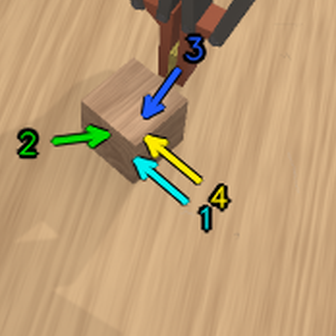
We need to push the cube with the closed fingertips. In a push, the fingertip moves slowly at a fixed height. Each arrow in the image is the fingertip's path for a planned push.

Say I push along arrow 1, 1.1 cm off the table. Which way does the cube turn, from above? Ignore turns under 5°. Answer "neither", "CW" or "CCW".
CW
